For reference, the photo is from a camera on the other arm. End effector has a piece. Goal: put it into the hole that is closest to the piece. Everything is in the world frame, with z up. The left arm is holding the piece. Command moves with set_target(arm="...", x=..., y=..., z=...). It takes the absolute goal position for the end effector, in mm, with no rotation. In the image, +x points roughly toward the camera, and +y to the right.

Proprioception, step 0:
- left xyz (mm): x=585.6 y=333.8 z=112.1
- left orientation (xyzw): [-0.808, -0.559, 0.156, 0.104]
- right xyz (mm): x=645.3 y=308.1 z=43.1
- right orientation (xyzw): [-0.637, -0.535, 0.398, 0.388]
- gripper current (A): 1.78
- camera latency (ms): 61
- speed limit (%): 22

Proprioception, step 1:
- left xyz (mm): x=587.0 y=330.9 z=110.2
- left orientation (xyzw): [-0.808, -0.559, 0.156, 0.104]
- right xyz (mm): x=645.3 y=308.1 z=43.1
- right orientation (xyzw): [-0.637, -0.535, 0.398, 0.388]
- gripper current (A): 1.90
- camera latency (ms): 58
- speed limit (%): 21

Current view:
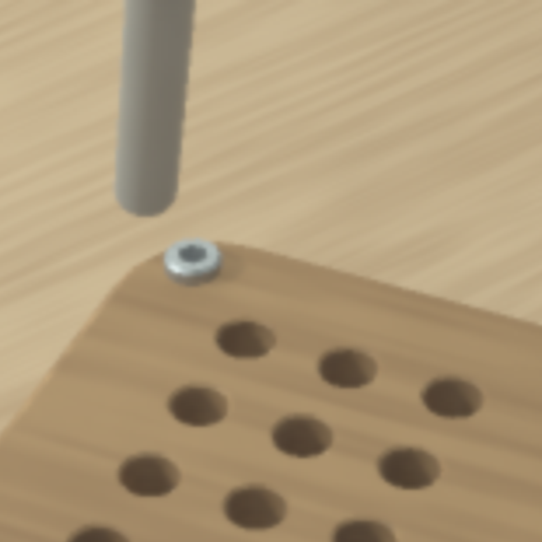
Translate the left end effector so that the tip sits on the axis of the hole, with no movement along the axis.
set_target(arm="left", x=587.0, y=330.9, z=110.2)

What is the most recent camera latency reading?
58 ms

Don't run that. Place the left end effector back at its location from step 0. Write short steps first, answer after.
Now at x=587.0 y=330.9 z=110.2
Move by x=-1.4 y=2.9 z=1.9
x: 587.0 - 1.4 = 585.6
y: 330.9 + 2.9 = 333.8
z: 110.2 + 1.9 = 112.1
Final answer: set_target(arm="left", x=585.6, y=333.8, z=112.1)

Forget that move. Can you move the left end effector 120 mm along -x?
set_target(arm="left", x=467.0, y=330.9, z=110.2)
